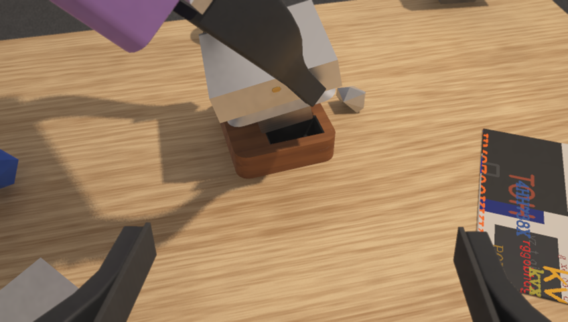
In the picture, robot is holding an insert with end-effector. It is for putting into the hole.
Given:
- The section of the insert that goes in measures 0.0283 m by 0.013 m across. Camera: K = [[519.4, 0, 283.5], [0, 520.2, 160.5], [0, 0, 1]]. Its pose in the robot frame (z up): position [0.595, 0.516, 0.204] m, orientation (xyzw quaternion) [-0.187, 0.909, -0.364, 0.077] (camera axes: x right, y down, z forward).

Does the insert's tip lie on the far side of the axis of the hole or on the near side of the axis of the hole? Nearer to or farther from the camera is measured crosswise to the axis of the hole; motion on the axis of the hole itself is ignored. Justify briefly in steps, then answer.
Leading end at (285, 118), hole at (293, 129)
Gap along the axis ≈ 4.0 mm
Pushed straight in, it lands at (285, 123)
Its miss has a component of 5.6 px to the far side
Scale that way ≈ 1.26 px/mm
Offset = 5.6 / 1.26 = 4.4 mm
Answer: Far side

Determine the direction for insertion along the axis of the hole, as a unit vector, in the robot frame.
[0.00, 0.00, -1.00]

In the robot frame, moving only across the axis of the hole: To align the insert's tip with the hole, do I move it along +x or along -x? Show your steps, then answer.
Move right ≈ 4.5 mm, along [-0.92, -0.39, 0.00]
Move to the far side ≈ -4.4 mm, along [0.39, -0.92, 0.00]
x: 4.5 × -0.92 + -4.4 × 0.39 = -5.9 mm
Answer: -x

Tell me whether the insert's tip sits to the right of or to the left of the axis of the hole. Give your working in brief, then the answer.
Leading end at (285, 118), hole at (293, 129)
Gap along the axis ≈ 4.0 mm
Pushed straight in, it lands at (285, 123)
Its miss has a component of 8.3 px left
Scale that way ≈ 1.87 px/mm
Offset = 8.3 / 1.87 = 4.4 mm
Answer: Left

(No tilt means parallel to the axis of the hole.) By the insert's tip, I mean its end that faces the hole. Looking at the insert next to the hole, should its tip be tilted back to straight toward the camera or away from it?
Its tip should be tilted back toward the camera.

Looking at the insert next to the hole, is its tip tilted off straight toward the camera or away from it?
Its tip is tilted off away from the camera.

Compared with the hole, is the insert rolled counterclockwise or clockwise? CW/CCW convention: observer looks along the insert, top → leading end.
Clockwise

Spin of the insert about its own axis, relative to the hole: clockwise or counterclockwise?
Clockwise

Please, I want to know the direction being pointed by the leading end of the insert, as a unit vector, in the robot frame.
[-0.15, -0.16, -0.98]

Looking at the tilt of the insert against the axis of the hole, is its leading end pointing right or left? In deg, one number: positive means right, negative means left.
12

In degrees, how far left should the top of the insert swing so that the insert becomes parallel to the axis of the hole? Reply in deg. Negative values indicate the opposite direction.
-12

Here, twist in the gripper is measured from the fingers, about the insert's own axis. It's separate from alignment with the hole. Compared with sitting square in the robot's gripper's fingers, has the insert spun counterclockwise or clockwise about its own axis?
Clockwise
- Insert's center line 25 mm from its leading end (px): (274, 84)
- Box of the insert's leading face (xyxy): [259, 103, 312, 133]
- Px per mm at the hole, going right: 1.9
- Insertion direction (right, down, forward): [0.00, 0.69, 0.72]
